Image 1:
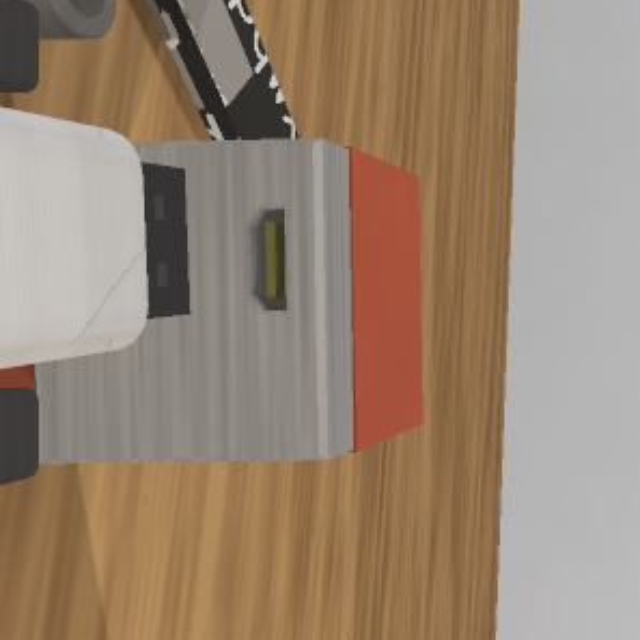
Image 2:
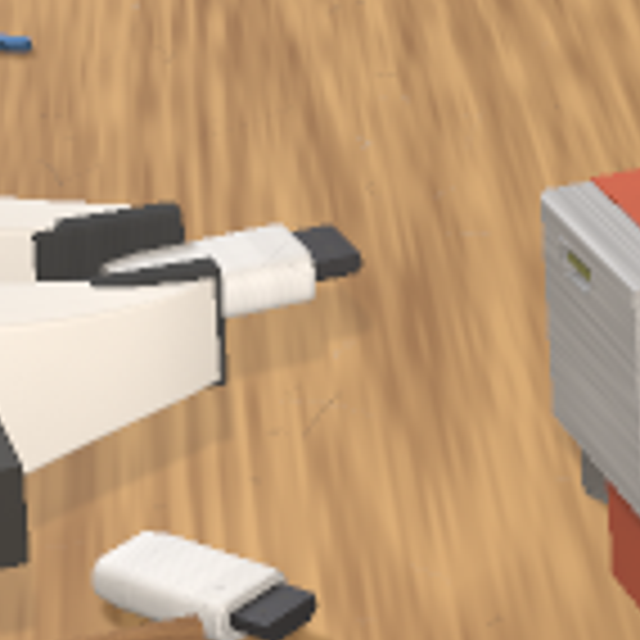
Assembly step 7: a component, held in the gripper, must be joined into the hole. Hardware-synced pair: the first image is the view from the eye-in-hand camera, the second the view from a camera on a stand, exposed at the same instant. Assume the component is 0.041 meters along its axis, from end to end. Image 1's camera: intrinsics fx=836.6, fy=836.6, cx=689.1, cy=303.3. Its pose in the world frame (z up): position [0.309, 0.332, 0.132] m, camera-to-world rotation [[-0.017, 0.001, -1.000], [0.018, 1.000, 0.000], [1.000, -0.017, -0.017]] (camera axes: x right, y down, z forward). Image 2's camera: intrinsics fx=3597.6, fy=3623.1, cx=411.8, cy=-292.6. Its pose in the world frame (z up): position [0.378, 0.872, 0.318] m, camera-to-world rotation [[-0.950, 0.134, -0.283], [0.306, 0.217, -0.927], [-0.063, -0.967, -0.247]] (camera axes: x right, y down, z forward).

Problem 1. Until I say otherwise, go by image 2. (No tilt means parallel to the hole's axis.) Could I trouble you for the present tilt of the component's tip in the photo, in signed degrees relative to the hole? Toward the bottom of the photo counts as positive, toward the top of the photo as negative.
-2°
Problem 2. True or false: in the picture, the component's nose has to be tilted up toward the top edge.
False
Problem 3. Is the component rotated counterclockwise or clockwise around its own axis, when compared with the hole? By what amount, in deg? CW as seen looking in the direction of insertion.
clockwise, 1°
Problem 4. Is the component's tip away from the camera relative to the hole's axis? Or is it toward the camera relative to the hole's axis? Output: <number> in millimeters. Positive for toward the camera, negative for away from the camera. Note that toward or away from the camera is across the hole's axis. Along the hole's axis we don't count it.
+5.2
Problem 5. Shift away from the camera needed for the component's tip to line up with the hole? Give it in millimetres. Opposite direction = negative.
+5.2
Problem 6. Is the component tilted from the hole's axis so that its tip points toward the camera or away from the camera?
away
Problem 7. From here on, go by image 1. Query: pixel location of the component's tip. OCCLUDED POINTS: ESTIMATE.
x=166, y=241
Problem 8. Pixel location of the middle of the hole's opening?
x=267, y=259
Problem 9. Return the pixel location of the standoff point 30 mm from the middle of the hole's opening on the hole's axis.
x=125, y=245
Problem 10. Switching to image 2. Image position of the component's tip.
x=348, y=250
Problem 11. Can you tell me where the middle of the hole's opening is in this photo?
x=575, y=269
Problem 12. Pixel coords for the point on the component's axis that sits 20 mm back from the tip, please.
x=236, y=274
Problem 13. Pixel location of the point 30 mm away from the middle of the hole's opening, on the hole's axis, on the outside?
x=410, y=300
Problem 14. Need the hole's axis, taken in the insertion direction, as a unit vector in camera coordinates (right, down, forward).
[0.95, -0.13, 0.28]
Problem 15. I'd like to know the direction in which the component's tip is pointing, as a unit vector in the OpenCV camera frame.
[0.93, -0.15, 0.34]
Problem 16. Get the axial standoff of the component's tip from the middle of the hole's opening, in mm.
40.6 mm
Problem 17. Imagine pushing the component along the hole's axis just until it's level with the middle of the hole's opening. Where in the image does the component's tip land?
x=573, y=208
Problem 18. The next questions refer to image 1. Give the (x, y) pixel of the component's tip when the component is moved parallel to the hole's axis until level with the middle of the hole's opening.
x=345, y=262
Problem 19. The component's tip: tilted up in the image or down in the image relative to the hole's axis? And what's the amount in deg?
up, 3°
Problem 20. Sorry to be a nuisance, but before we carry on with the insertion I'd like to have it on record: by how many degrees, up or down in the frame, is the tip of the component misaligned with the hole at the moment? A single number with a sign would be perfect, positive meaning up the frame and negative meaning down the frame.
+3°
